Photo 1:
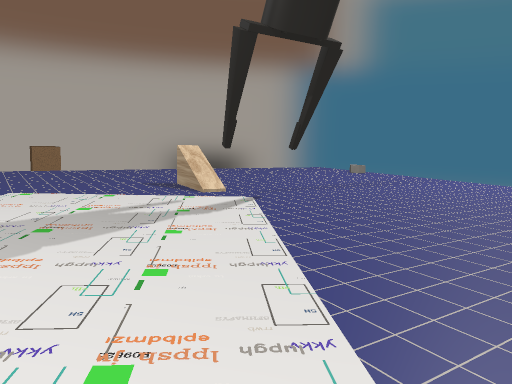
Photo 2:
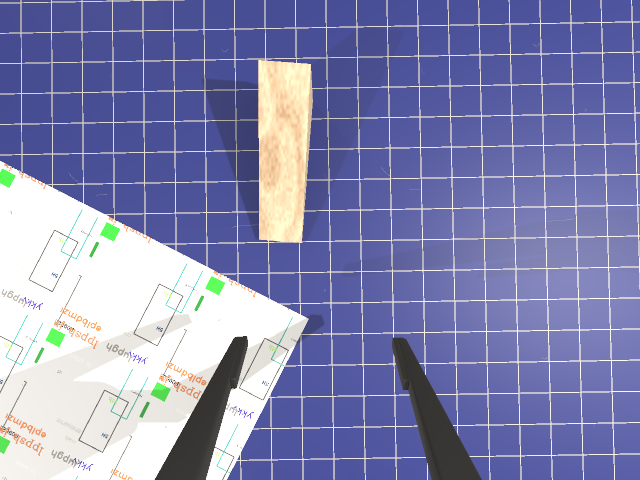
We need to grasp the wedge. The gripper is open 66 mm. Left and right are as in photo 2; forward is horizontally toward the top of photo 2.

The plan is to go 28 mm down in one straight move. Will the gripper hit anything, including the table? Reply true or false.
false
